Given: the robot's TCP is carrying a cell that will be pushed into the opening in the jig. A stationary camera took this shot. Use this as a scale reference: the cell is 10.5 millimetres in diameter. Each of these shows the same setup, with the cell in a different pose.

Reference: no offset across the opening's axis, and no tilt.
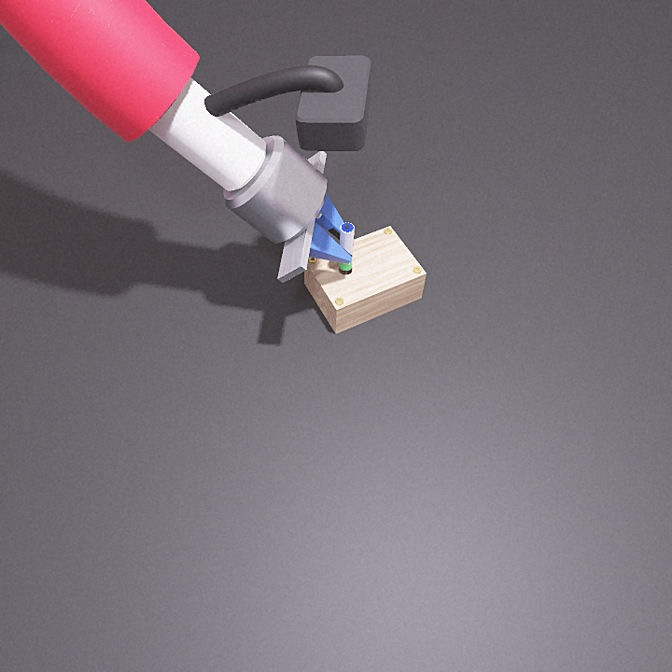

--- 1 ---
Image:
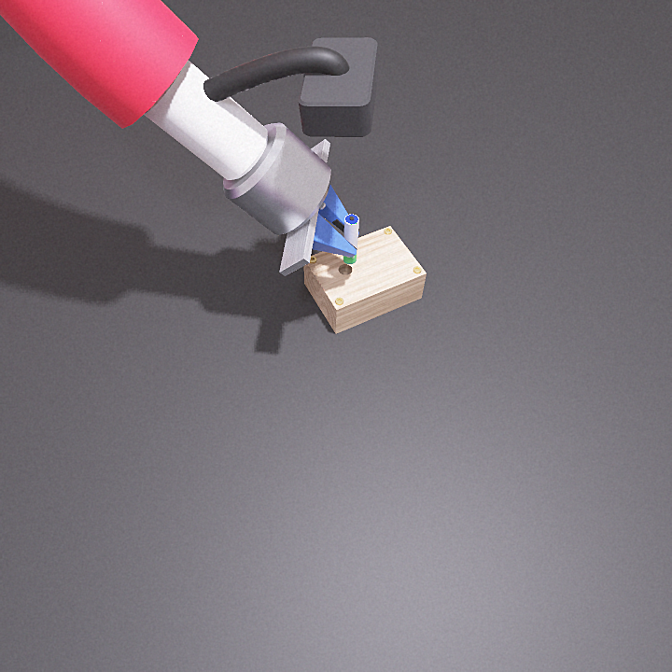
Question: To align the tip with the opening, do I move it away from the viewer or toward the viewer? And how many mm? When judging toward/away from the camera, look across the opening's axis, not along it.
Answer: away, 8 mm
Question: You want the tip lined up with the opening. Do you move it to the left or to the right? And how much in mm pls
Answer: left, 3 mm
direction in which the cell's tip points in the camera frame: [-0.02, 0.56, 0.83]

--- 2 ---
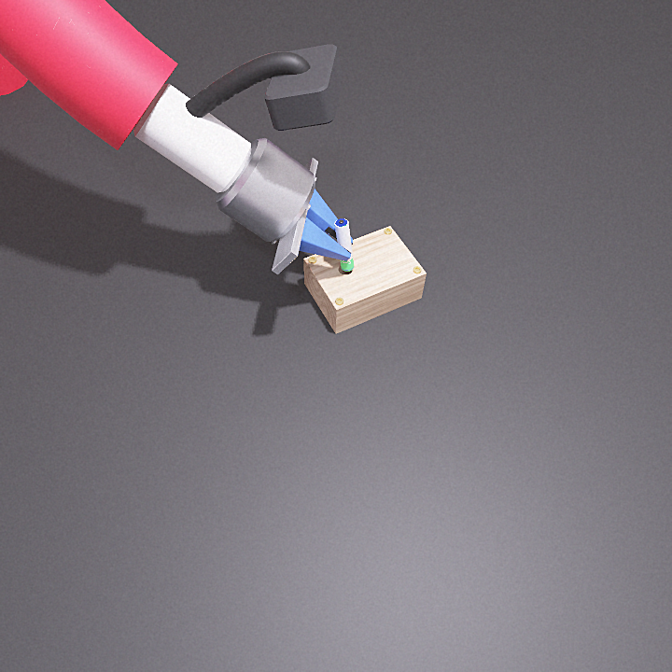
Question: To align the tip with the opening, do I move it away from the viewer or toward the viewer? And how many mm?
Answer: 0 mm
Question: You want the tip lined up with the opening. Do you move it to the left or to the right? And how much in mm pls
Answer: left, 2 mm
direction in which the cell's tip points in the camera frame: [0.12, 0.69, 0.71]

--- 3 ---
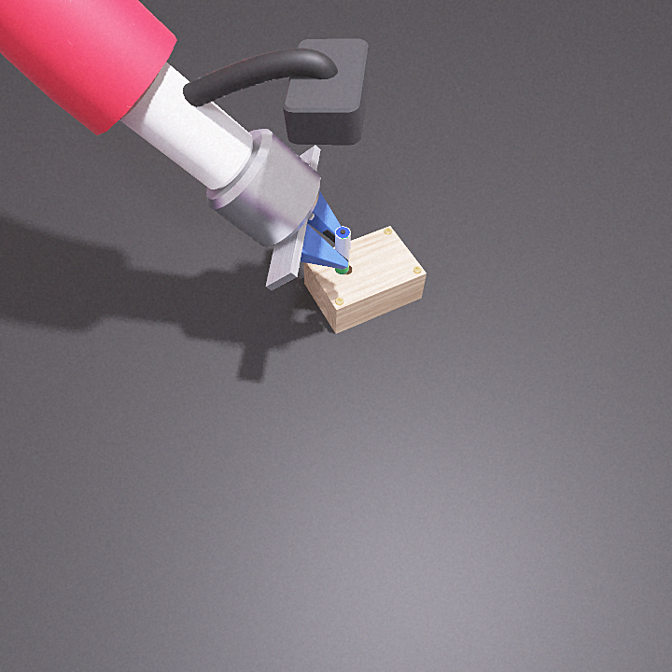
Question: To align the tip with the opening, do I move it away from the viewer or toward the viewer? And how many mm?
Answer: away, 28 mm
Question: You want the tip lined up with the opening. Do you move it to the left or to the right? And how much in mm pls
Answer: right, 3 mm
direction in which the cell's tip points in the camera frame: [-0.01, 0.47, 0.88]

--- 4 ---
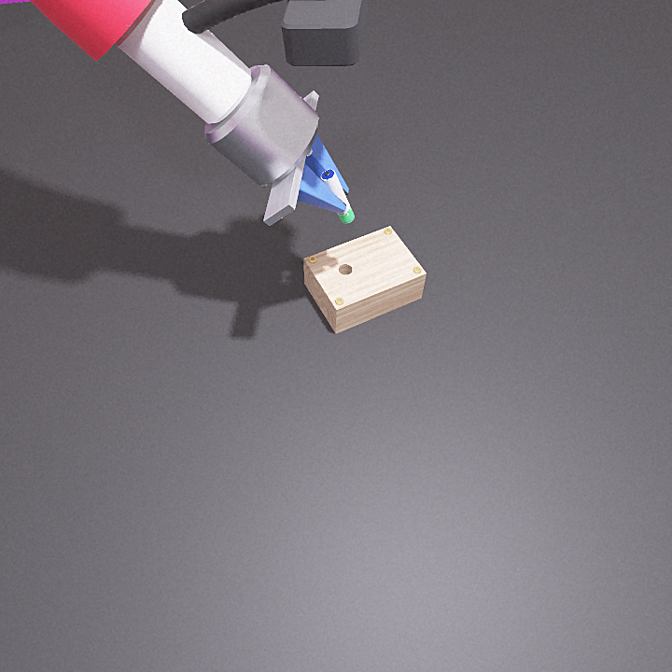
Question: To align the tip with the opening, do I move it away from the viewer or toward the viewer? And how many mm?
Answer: toward, 2 mm
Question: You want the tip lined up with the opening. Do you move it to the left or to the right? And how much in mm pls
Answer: 0 mm
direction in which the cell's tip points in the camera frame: [0.33, 0.55, 0.77]

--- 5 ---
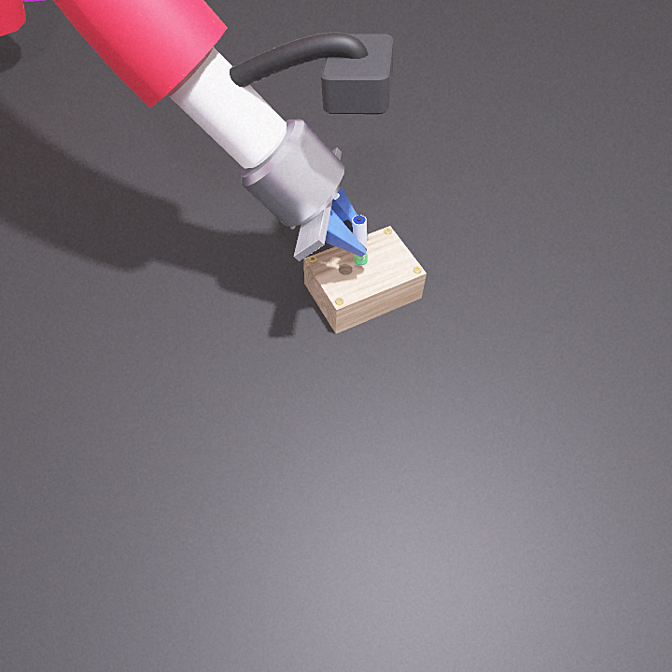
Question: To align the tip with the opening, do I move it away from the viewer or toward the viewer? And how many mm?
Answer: away, 1 mm
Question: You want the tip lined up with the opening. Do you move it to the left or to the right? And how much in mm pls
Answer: left, 12 mm
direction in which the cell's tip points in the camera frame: [0.06, 0.60, 0.80]

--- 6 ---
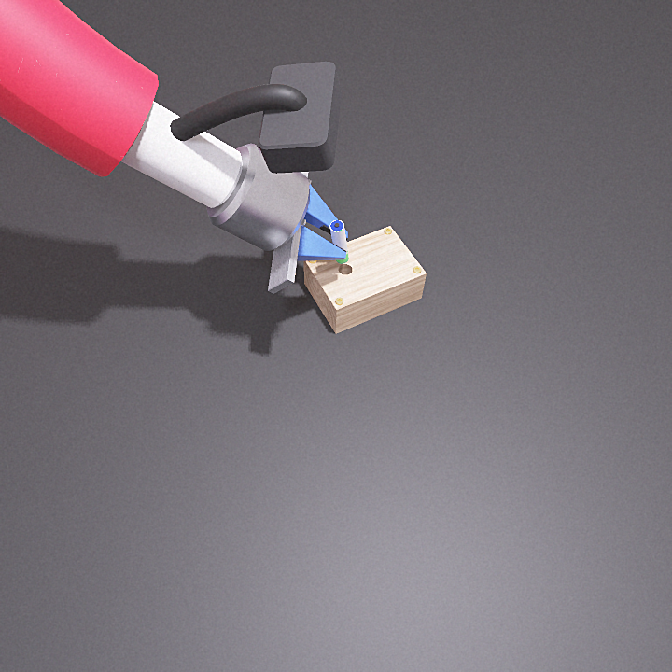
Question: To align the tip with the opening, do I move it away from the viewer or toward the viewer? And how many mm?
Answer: 0 mm
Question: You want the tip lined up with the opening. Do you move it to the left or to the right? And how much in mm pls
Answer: right, 3 mm
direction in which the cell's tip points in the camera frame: [0.10, 0.44, 0.89]
